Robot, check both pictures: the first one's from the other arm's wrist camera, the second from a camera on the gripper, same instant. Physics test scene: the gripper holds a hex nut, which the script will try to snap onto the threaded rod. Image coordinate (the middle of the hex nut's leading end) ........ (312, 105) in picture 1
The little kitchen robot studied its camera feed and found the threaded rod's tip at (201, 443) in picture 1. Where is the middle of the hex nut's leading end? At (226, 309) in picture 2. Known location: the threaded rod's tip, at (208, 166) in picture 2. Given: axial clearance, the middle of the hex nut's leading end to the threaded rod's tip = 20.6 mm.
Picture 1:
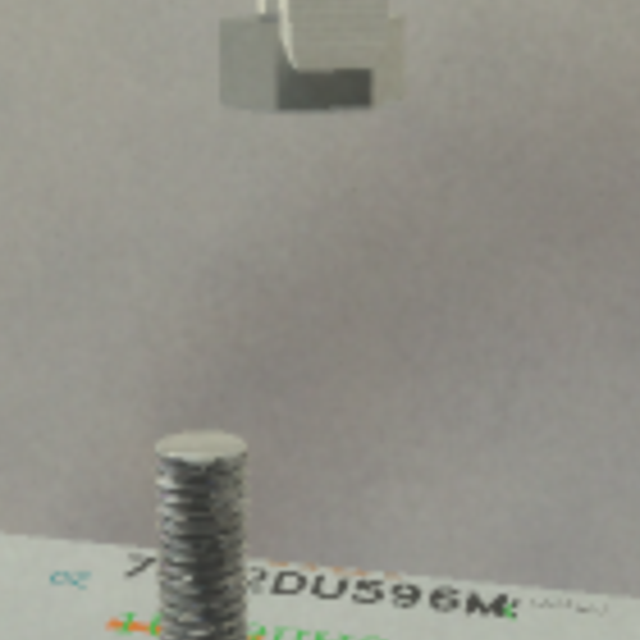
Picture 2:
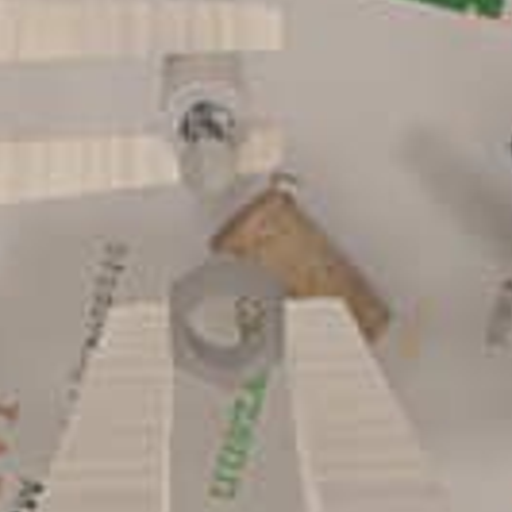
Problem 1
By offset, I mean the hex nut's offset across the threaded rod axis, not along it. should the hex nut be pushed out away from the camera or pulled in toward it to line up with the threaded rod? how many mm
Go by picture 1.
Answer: pulled in toward the camera, 1.6 mm
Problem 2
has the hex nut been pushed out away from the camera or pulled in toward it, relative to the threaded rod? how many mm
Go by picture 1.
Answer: pushed out away from the camera, 1.6 mm
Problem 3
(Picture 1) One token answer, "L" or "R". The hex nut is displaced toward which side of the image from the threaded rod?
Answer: R
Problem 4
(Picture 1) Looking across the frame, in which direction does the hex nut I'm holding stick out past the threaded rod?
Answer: To the right.
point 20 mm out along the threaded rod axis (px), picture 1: (196, 119)
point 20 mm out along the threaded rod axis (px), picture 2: (211, 230)
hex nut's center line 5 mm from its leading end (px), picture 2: (227, 331)
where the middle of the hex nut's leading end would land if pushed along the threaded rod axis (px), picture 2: (221, 233)
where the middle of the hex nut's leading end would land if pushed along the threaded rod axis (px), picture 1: (311, 435)
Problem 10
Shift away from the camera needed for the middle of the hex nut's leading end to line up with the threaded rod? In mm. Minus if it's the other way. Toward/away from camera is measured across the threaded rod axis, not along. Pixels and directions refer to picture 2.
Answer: -7.1
